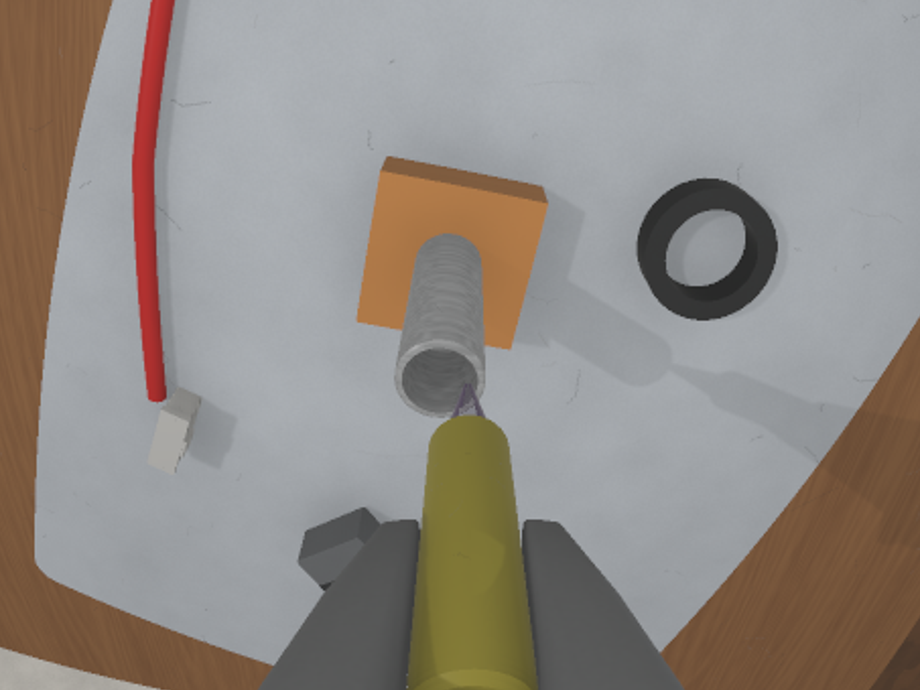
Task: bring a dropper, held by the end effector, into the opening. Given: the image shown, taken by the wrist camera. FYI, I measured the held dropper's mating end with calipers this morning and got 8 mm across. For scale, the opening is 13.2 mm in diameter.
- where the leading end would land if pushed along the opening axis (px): (468, 383)

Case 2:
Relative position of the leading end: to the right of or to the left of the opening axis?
right

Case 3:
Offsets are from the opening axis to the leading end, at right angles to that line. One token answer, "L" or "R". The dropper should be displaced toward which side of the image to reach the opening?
L
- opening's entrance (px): (439, 381)
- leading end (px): (468, 387)

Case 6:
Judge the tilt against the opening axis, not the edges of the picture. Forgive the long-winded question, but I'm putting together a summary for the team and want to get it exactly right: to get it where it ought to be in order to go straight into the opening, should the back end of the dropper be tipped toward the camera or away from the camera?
Away
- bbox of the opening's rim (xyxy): [401, 348, 477, 412]
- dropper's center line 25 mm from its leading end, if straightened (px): (467, 480)
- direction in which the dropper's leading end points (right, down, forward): [-0.01, -0.26, 0.96]
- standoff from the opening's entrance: 1.4 mm
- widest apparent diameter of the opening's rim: 76 px
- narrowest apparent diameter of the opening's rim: 64 px

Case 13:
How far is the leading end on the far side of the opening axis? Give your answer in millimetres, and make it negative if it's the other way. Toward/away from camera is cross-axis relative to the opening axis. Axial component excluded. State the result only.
+0.1
